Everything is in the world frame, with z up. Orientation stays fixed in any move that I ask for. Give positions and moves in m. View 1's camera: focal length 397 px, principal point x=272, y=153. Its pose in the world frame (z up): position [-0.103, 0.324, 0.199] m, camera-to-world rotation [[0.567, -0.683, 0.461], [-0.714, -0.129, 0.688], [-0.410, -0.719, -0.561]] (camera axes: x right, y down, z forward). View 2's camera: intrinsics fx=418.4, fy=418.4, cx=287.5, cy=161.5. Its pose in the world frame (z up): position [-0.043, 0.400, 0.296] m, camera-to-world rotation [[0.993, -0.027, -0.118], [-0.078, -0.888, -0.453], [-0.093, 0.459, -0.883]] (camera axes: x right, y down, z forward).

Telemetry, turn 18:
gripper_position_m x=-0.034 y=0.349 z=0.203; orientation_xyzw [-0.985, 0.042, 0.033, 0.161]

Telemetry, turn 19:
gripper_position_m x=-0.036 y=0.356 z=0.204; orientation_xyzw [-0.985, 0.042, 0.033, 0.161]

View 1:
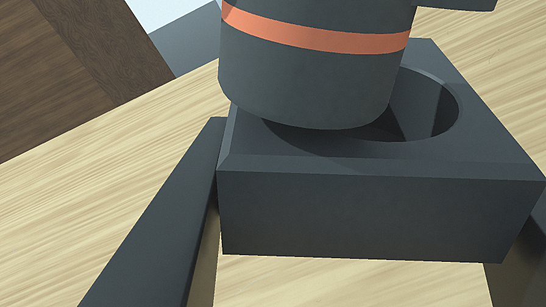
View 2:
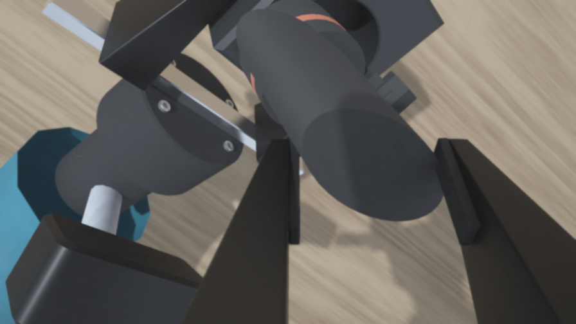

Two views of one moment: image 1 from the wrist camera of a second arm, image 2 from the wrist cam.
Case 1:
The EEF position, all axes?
x=-0.036 y=0.356 z=0.204

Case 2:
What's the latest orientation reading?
[-0.985, 0.042, 0.033, 0.161]
